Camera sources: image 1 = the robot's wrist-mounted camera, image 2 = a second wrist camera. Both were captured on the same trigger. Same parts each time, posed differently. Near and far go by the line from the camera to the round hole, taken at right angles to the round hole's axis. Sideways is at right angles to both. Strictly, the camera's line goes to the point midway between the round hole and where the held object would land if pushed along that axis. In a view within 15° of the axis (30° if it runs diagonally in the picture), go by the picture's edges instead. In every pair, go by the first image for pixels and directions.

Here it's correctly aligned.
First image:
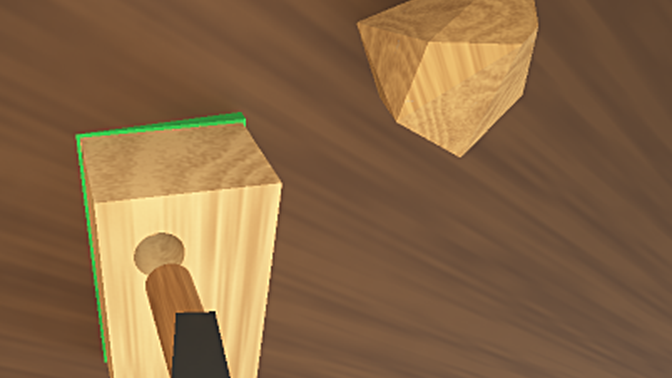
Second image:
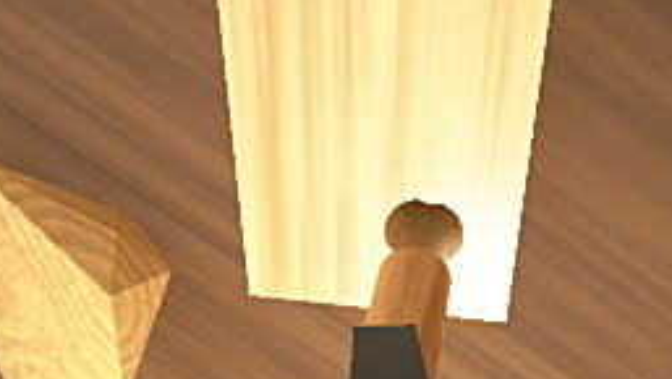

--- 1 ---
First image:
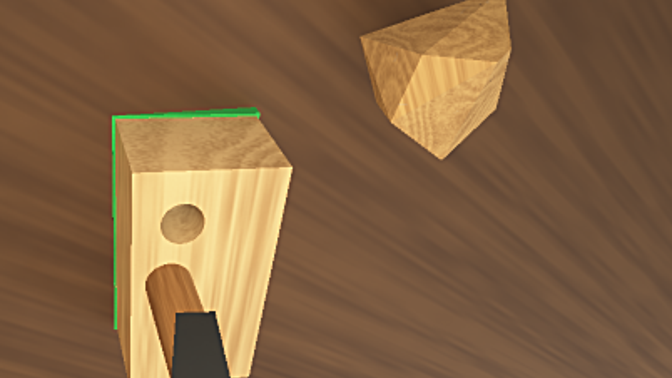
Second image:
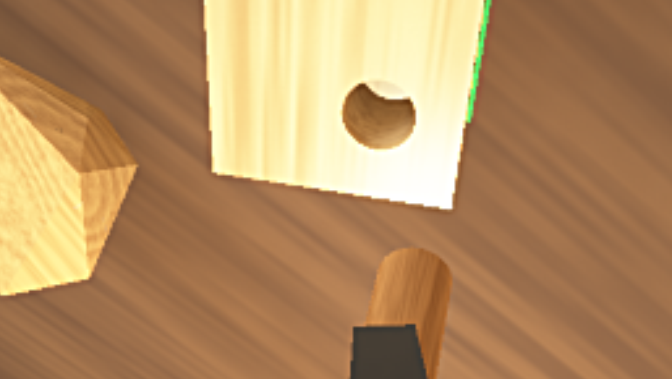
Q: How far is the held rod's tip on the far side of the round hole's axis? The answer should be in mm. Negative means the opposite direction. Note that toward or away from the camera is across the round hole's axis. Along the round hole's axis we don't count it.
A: -9
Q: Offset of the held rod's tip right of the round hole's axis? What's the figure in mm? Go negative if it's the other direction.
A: -8

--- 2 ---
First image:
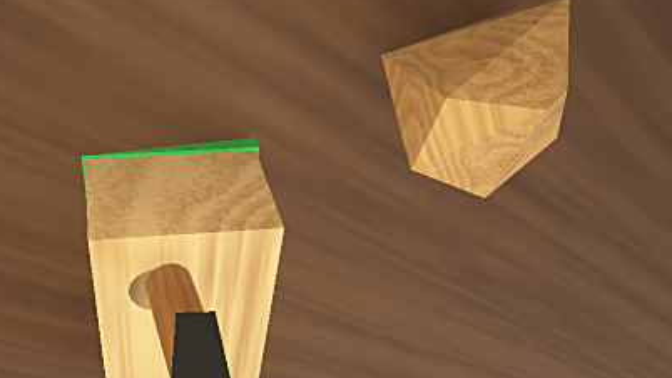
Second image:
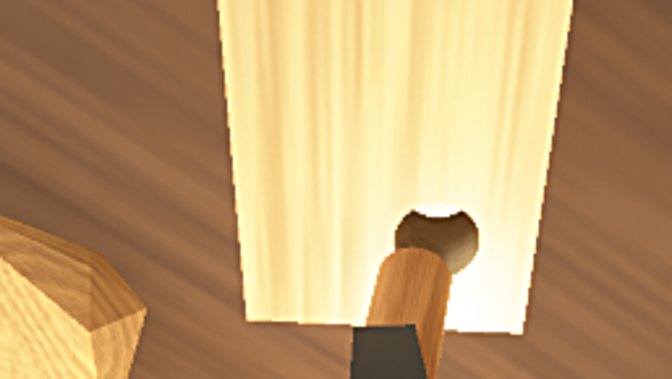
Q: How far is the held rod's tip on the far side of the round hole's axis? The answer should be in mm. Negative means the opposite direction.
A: -4
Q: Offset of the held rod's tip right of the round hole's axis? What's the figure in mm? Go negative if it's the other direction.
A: 3

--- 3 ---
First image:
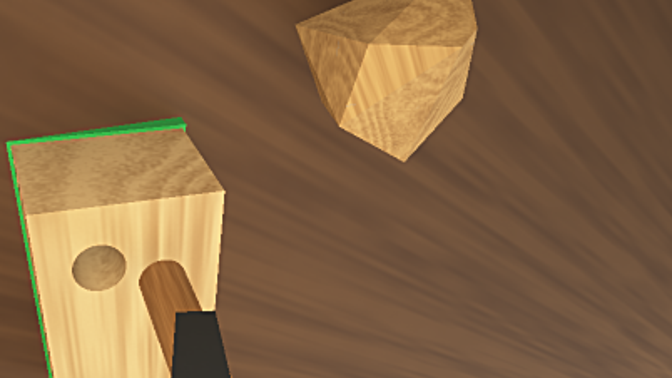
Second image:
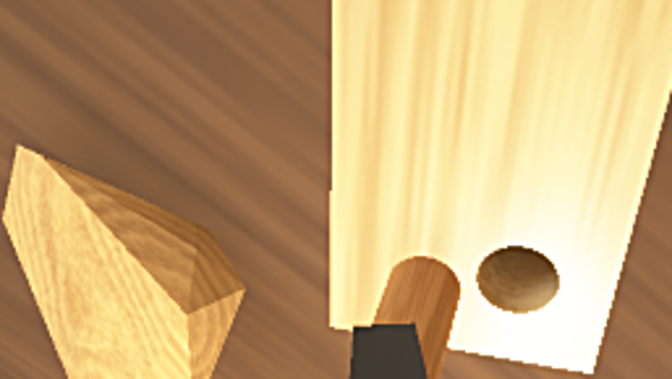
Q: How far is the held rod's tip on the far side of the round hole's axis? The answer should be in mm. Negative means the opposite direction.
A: 4
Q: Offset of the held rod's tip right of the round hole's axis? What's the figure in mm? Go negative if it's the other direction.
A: 11

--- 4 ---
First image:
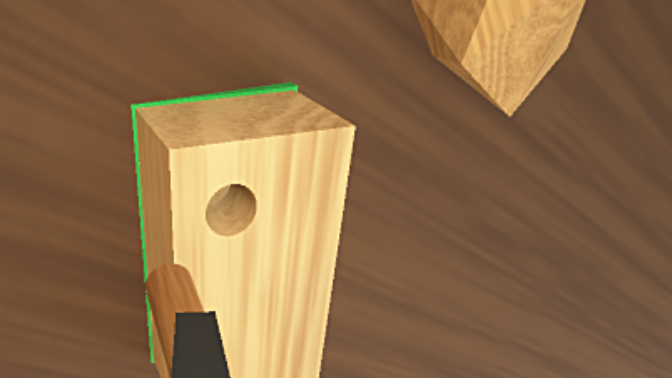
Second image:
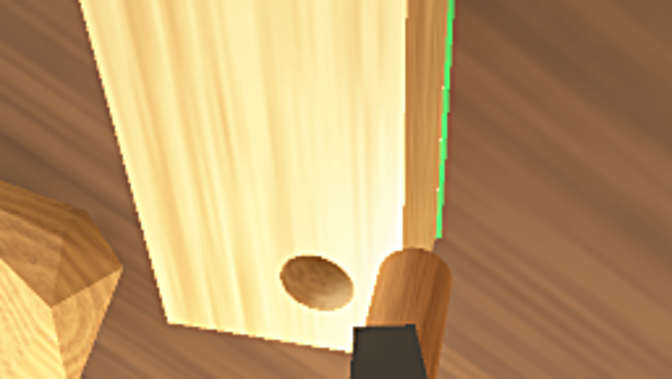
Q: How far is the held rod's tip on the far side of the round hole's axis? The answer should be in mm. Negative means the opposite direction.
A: 1
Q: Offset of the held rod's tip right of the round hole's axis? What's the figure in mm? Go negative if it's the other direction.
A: -19

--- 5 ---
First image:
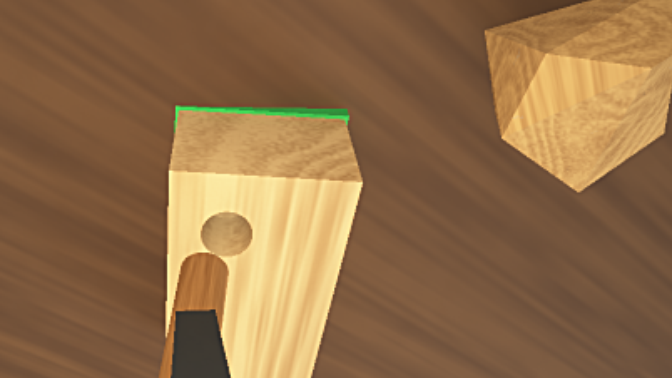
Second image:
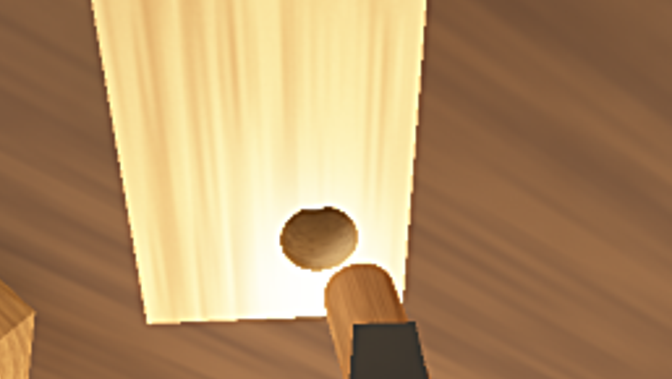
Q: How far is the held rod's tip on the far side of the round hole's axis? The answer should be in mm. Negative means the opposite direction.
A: 0
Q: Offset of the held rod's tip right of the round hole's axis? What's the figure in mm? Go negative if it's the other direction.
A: -4
